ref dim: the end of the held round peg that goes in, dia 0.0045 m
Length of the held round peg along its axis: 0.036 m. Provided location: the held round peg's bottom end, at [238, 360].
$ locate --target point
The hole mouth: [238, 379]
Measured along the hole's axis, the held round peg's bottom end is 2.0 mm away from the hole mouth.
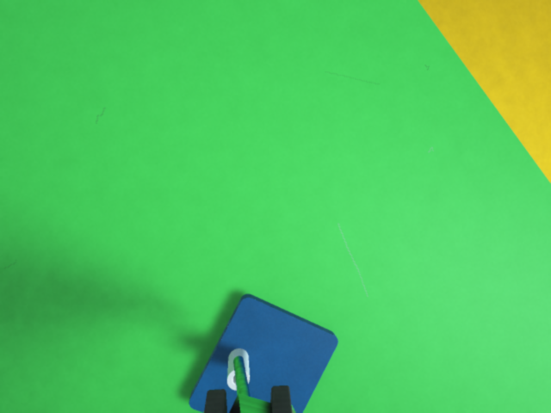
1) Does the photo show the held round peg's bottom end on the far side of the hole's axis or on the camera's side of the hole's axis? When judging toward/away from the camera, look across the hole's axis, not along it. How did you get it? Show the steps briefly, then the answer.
Tip at [238, 360], hole at [238, 379]
Gap along the axis ≈ 2.0 mm
Pushed straight in, it lands at [238, 357]
Its miss has a component of 21.9 px towards the camera
Scale that way ≈ 2.18 px/mm
Offset = 21.9 / 2.18 = 10.0 mm
Answer: Camera's side
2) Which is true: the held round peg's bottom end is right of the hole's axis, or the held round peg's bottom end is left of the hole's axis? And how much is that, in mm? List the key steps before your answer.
Tip at [238, 360], hole at [238, 379]
Gap along the axis ≈ 2.0 mm
Pushed straight in, it lands at [238, 357]
Its miss has a component of 0.1 px right
Scale that way ≈ 2.29 px/mm
Offset = 0.1 / 2.29 = 0.0 mm
Answer: 0.0 mm
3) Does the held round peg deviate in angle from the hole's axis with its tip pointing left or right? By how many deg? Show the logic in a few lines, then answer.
Tip at [238, 360]
20 mm back along its center line: [243, 397]
If it were straight, that would be at [238, 397]
The difference has a component of 5.4 px right
At about 2.84 px/mm, that's 5.4 / 2.84 = 1.9 mm
Its back end leans asin(1.9 / 20) = 5° that way, so its tip points left
Answer: 5 degrees left
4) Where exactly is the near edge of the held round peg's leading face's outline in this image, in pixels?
[238, 355]
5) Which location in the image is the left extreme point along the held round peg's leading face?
[233, 361]
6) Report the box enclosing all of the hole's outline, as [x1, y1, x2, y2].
[232, 374, 244, 385]
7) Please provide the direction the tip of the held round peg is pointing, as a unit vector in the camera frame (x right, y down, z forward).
[-0.24, -0.05, 0.97]
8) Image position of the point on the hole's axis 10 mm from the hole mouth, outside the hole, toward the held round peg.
[238, 397]
